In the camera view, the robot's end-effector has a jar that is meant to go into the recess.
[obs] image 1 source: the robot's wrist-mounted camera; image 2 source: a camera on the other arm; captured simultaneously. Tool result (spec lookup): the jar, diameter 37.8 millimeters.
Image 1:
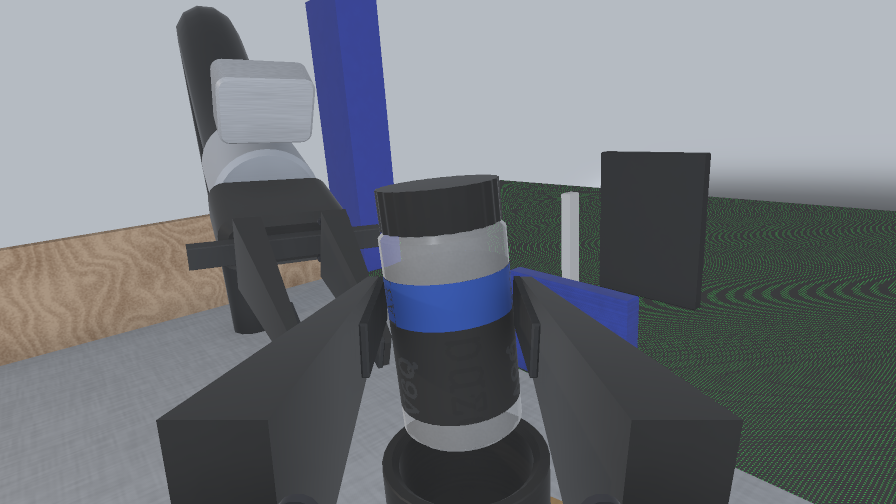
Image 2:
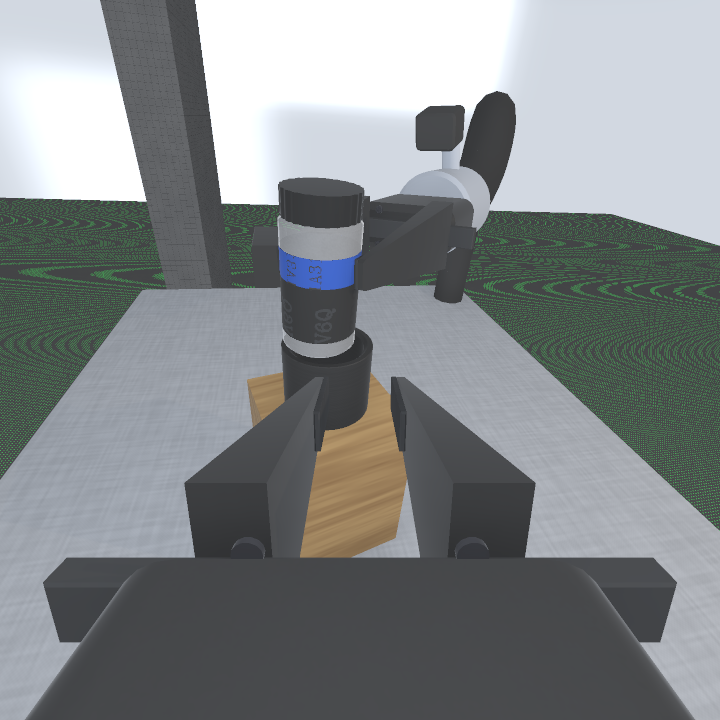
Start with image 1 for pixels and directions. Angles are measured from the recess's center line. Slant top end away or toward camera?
toward

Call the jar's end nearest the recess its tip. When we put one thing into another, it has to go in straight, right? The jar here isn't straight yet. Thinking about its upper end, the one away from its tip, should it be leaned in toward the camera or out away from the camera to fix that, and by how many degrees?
In toward the camera, 2.2 degrees.

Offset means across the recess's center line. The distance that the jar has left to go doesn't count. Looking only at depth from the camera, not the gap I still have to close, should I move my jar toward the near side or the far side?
Toward the near side.

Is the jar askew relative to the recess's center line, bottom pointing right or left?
Right

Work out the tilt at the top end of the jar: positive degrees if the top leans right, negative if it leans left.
-2.4°

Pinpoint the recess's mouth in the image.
x=465, y=452

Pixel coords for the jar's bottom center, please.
x=463, y=419

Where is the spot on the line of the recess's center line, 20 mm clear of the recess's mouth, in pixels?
x=461, y=394

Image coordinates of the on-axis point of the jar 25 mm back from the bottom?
x=455, y=347

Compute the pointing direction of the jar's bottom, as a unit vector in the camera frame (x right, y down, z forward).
[0.11, 0.97, 0.23]

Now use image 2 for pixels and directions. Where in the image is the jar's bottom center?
x=318, y=339

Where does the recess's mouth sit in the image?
x=327, y=342

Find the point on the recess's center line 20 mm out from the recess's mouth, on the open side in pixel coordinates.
x=328, y=309

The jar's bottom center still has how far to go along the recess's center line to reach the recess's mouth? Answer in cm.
0.6 cm

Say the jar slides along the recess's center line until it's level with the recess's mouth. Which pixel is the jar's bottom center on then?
x=318, y=348

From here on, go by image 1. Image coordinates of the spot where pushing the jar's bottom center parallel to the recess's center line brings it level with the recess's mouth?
x=464, y=434

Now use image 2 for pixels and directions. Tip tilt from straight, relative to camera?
3.1° away from the camera.

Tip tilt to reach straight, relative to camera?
3.1° toward the camera.
